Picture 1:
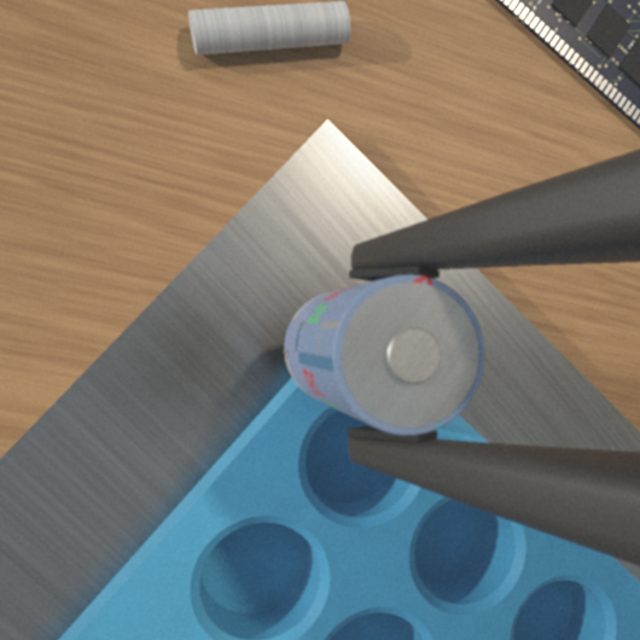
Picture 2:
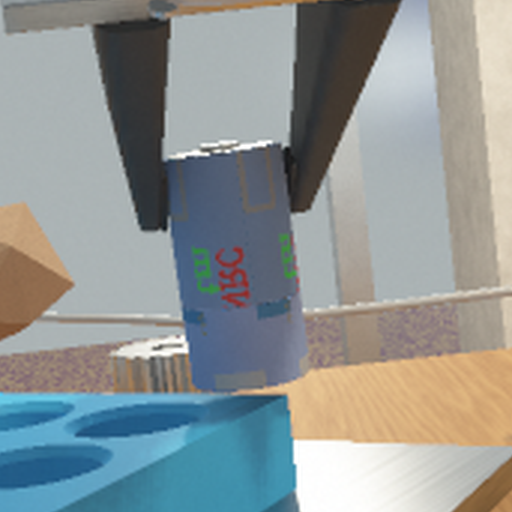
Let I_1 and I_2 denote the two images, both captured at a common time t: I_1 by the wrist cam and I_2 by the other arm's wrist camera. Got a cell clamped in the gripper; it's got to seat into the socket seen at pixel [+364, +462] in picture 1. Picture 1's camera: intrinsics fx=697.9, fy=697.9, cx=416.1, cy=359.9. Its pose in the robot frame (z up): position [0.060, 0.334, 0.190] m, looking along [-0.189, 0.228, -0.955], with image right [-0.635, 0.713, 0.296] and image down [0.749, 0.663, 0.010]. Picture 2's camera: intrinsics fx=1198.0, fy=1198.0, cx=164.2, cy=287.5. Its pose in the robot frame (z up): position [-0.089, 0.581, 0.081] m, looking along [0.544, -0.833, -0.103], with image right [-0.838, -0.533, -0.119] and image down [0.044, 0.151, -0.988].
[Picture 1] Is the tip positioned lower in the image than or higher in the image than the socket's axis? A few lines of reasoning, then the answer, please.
Tip at [341, 348], socket at [364, 462]
Gap along the axis ≈ 4.1 mm
Pushed straight in, it lands at [337, 348]
Its miss has a component of 114.4 px toward the top of the picture
Scale that way ≈ 4.24 px/mm
Offset = 114.4 / 4.24 = 27.0 mm
Final answer: higher

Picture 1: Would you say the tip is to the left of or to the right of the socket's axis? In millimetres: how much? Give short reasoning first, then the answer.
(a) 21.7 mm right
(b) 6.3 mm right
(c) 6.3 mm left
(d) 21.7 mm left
Tip at [341, 348], socket at [364, 462]
Gap along the axis ≈ 4.1 mm
Pushed straight in, it lands at [337, 348]
Its miss has a component of 26.3 px to the left
Scale that way ≈ 4.17 px/mm
Offset = 26.3 / 4.17 = 6.3 mm
Final answer: c

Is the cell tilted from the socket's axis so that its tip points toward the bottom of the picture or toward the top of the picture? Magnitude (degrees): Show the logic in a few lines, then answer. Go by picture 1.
Tip at [341, 348]
50 mm back along its center line: [412, 355]
If it were straight, that would be at [401, 346]
The difference has a component of 9.5 px toward the bottom of the picture
At about 6.22 px/mm, that's 9.5 / 6.22 = 1.5 mm
Its tail end leans asin(1.5 / 50) = 2° that way, so its tip points toward the top of the picture
Final answer: up, 2°

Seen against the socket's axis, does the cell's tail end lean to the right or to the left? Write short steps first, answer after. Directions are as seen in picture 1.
Tip at [341, 348]
50 mm back along its center line: [412, 355]
If it were straight, that would be at [401, 346]
The difference has a component of 11.3 px to the right
At about 5.97 px/mm, that's 11.3 / 5.97 = 1.9 mm
Its tail end leans asin(1.9 / 50) = 2° that way, so its tip points to the left
Final answer: right
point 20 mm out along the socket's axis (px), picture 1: [385, 476]
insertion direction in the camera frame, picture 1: [-0.30, -0.01, 0.96]
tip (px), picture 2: [251, 377]
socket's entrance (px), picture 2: [136, 419]
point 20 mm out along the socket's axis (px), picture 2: [124, 325]
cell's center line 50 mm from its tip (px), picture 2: [220, 149]
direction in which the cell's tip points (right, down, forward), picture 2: [0.14, 0.98, 0.14]
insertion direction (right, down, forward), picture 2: [0.12, 0.99, 0.10]
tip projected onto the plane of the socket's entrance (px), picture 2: [253, 395]

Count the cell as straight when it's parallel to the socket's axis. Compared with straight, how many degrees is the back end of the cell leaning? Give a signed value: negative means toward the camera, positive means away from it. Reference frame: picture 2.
-2°

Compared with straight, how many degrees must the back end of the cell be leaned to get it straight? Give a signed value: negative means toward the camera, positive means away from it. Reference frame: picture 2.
+2°
